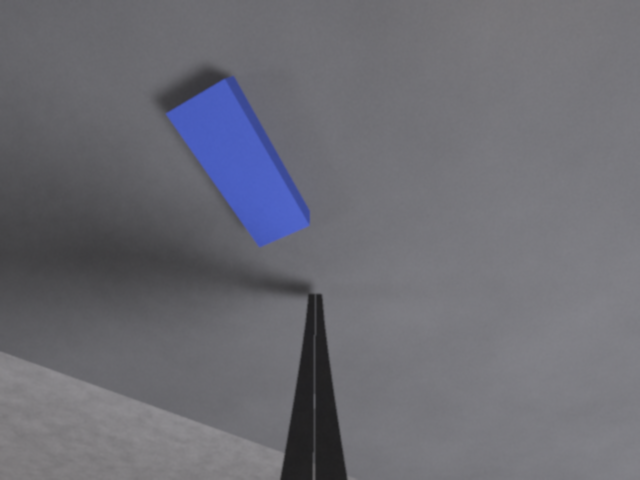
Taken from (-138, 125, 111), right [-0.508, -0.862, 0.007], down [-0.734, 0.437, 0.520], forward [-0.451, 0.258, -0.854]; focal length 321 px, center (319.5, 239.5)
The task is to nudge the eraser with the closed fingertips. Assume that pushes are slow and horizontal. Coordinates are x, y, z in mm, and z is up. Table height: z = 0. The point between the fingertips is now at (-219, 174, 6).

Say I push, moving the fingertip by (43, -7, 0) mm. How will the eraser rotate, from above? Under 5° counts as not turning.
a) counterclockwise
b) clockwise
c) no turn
c

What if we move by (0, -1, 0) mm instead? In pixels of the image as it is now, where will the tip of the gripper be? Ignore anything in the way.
(316, 298)
